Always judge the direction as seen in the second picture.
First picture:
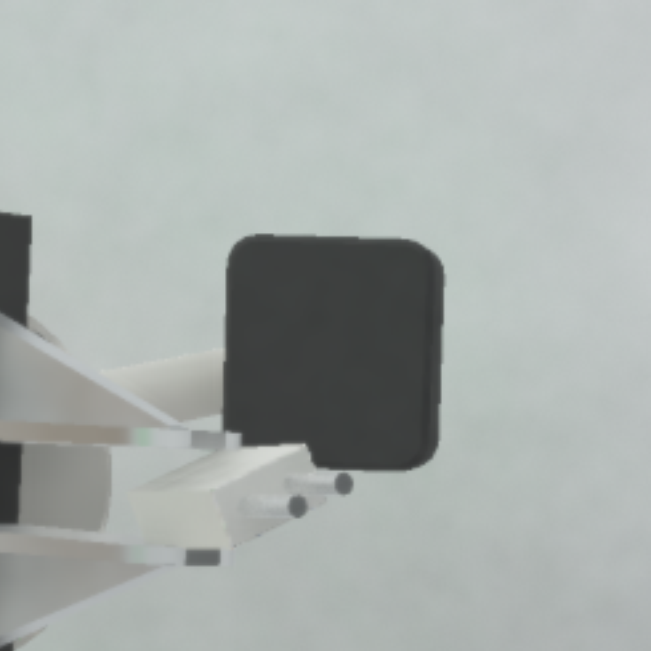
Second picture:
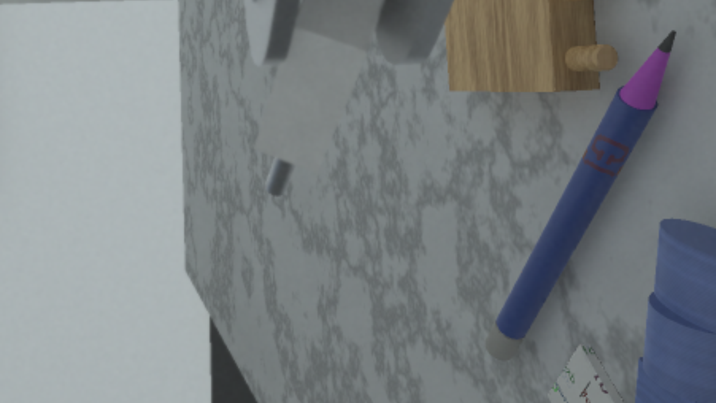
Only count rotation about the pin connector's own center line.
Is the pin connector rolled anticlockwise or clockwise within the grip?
Clockwise
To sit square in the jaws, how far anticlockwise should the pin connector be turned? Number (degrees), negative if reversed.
24
